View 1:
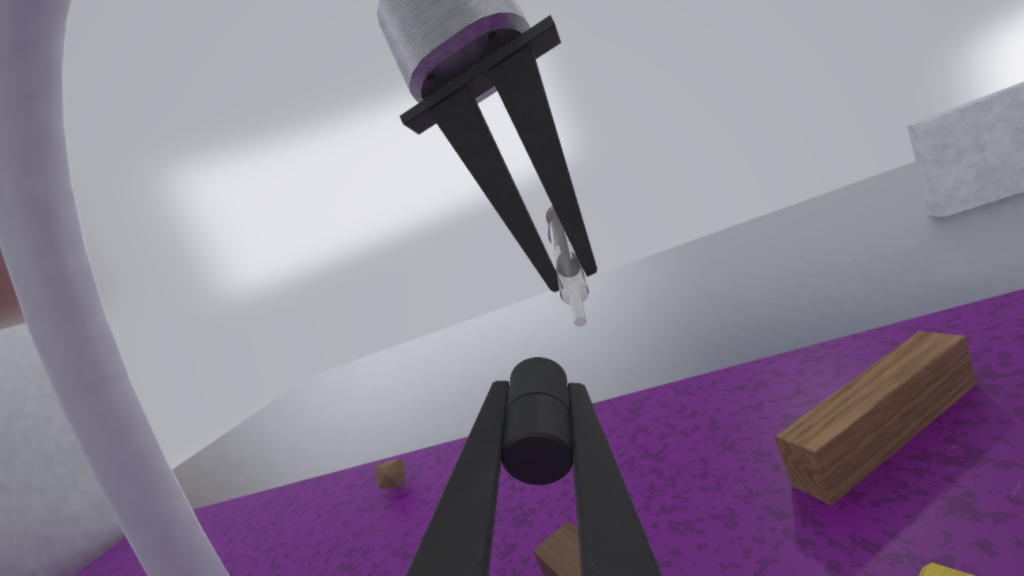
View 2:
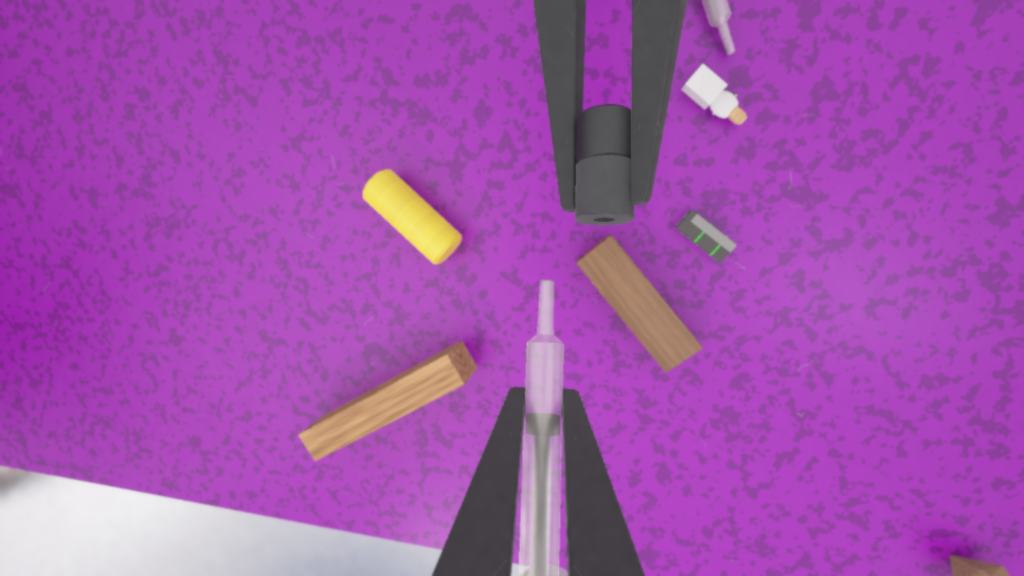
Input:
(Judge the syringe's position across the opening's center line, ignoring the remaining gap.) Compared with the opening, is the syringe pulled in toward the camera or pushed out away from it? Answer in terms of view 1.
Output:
Pulled in
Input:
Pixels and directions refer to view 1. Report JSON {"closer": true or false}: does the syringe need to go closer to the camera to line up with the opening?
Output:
{"closer": false}
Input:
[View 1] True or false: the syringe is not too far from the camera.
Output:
True
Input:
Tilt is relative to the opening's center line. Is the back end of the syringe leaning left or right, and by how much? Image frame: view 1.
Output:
Left, 3°
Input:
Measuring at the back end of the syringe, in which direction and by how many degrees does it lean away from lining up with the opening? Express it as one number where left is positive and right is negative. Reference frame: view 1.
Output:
+3°
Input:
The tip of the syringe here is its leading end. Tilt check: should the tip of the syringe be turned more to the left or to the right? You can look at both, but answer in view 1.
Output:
left
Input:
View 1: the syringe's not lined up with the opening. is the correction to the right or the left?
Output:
to the left
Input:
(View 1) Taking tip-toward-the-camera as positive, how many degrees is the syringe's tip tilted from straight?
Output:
-6 degrees
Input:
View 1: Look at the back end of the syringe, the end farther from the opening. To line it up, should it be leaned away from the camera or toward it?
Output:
Away
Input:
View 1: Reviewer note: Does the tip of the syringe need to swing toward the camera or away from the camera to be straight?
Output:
The tip needs to swing 6° toward the camera.
